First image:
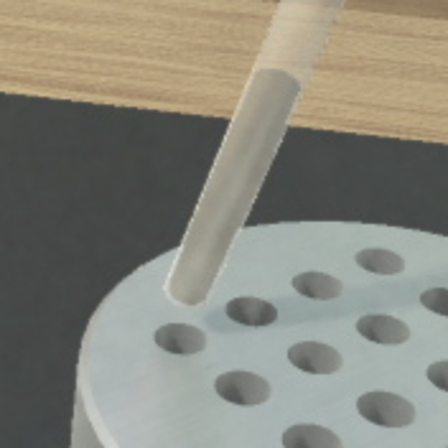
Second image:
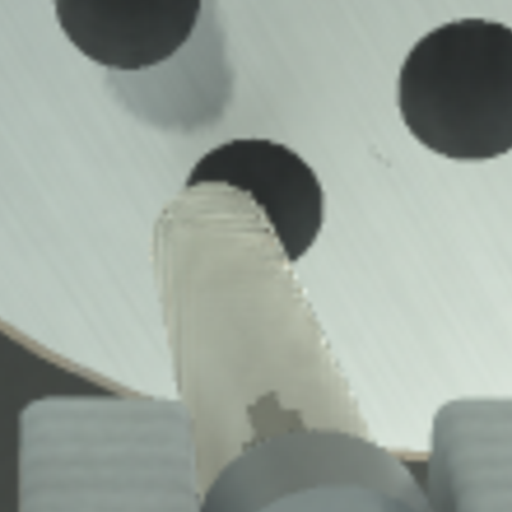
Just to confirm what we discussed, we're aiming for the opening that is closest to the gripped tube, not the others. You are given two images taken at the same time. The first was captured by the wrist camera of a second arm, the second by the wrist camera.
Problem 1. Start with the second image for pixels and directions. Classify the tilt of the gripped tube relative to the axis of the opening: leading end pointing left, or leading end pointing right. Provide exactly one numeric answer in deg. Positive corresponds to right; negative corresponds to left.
-6.1

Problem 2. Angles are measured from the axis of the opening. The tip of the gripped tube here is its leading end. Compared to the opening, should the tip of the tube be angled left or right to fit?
Right.

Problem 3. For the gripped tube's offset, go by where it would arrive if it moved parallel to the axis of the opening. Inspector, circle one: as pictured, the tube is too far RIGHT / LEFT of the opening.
Left

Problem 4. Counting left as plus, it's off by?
3 mm

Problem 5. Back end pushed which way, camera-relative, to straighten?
Away from the camera.

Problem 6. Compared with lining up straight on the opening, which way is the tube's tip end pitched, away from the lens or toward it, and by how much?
Away from the lens, 10.9°
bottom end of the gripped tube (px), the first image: (185, 295)
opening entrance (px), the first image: (180, 338)
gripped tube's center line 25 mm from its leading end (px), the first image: (221, 212)
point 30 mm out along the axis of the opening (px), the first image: (198, 231)
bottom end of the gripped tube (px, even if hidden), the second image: (210, 243)
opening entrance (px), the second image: (252, 206)
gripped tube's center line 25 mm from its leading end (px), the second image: (229, 298)
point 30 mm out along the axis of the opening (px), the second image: (227, 324)
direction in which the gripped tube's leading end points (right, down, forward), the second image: [0.00, -0.23, 0.97]
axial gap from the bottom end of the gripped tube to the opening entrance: 11 mm
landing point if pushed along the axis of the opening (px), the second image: (220, 204)
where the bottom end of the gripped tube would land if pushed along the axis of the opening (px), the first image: (179, 331)
